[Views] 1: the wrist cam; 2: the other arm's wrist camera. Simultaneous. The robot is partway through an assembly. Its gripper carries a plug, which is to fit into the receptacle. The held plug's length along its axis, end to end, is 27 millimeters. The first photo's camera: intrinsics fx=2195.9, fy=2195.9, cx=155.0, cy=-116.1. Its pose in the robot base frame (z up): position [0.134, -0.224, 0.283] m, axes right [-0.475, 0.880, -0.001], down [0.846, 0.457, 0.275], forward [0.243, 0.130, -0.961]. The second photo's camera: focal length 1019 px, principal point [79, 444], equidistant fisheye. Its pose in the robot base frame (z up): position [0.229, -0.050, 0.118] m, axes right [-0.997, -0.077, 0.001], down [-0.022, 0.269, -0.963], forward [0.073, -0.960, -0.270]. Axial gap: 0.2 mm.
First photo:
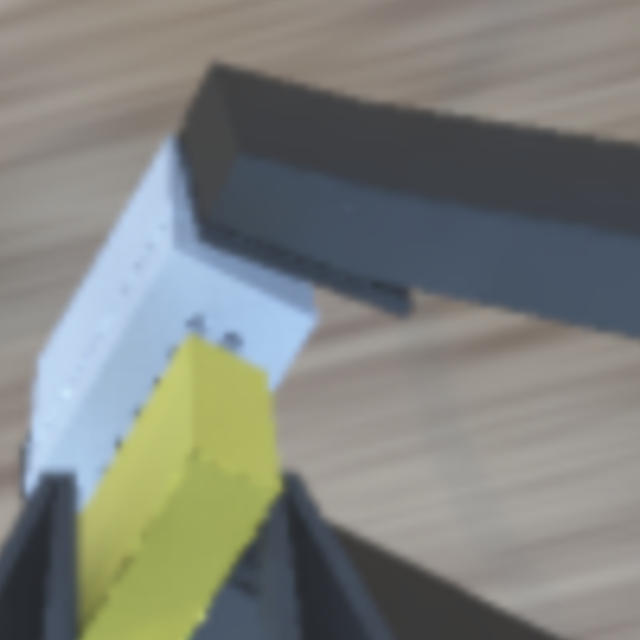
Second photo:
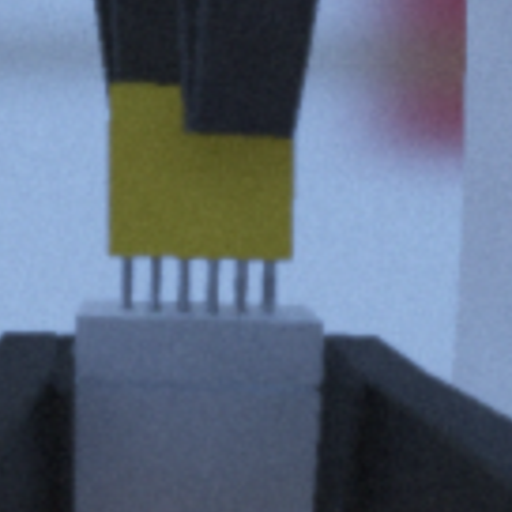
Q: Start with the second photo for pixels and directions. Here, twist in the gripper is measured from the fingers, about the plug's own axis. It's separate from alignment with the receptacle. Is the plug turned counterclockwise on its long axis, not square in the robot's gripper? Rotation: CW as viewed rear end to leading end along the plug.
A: No
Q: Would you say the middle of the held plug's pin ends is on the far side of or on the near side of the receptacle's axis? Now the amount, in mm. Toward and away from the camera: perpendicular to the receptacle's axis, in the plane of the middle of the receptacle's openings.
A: Near side, 0.1 mm
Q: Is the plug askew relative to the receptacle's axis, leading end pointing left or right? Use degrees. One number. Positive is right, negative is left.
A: 0.0
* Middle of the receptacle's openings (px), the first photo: [168, 409]
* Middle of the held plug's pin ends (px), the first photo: [169, 410]
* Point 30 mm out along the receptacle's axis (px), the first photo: [171, 598]
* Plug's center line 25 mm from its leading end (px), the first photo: [171, 564]
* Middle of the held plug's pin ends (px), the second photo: [197, 308]
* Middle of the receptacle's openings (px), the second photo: [197, 309]
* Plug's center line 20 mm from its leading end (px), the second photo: [200, 145]
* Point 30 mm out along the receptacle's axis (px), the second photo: [201, 65]
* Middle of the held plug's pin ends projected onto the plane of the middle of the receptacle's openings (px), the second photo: [197, 309]
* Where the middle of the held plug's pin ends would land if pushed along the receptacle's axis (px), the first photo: [169, 409]
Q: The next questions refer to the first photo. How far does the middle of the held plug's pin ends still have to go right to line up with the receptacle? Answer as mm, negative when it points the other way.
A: 0.0
